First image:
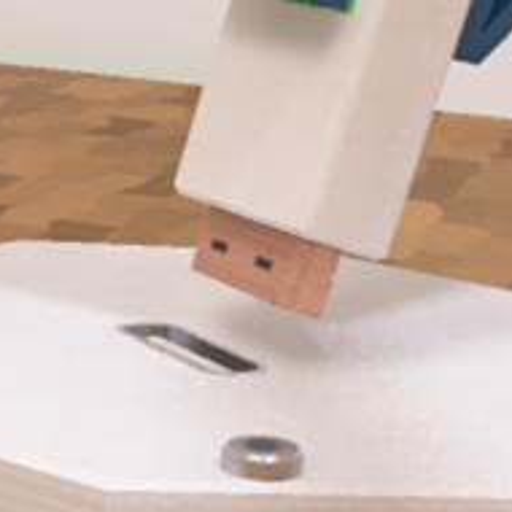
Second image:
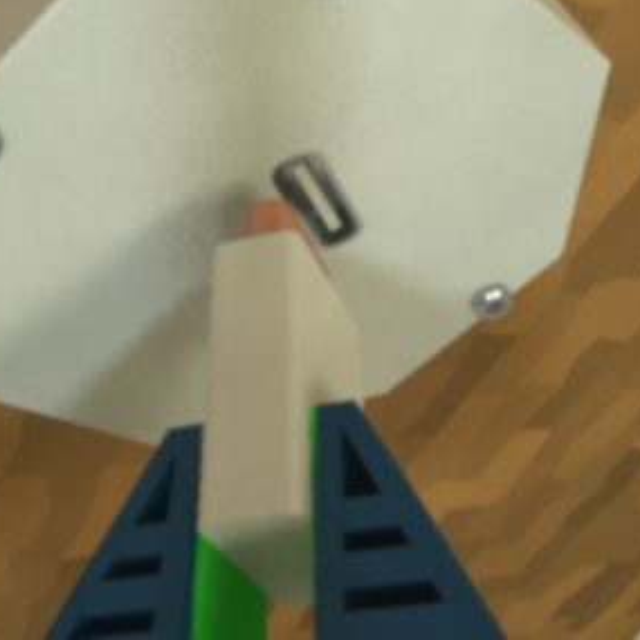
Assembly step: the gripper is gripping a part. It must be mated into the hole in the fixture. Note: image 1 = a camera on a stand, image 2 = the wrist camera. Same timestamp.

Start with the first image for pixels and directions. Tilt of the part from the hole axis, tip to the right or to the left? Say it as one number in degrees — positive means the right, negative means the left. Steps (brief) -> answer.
Tip at [253, 293]
20 mm back along its center line: [314, 99]
If it were straight, that would be at [269, 90]
The difference has a component of 46.3 px to the right
At about 10.13 px/mm, that's 46.3 / 10.13 = 4.6 mm
Its tail end leans asin(4.6 / 20) = 13° that way, so its tip points to the left
Answer: -13
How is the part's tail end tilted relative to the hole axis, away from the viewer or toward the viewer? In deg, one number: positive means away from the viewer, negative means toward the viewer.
+9
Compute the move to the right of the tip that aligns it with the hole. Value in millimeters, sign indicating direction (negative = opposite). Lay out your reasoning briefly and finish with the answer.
Tip at [253, 293], hole at [190, 347]
Gap along the axis ≈ 6.1 mm
Pushed straight in, it lands at [248, 351]
Its miss has a component of 59.1 px to the right
Scale that way ≈ 9.73 px/mm
Offset = 59.1 / 9.73 = 6.1 mm
Answer: -6.1
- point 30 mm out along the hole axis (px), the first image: [210, 44]
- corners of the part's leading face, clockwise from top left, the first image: [183, 266], [227, 279], [328, 321], [282, 308]
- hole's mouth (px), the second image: [319, 202]
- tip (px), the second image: [289, 240]
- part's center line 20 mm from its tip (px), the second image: [290, 385]
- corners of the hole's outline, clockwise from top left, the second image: [273, 171], [313, 151], [361, 231], [323, 249]
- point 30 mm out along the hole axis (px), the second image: [392, 394]
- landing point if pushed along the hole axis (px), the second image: [277, 207]
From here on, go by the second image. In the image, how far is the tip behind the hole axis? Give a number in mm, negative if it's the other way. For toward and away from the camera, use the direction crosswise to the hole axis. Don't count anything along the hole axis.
-2.2
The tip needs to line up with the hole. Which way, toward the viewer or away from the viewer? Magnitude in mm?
2.2 mm away
